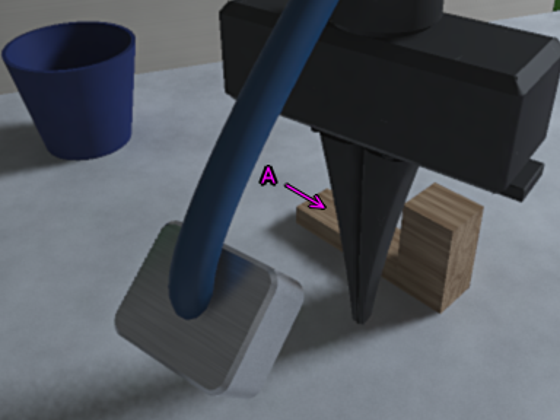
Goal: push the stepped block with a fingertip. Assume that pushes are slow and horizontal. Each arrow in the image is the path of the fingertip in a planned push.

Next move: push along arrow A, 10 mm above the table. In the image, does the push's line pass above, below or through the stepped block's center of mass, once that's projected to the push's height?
Through it

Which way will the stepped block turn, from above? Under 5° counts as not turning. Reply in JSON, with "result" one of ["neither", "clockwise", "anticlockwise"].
{"result": "neither"}
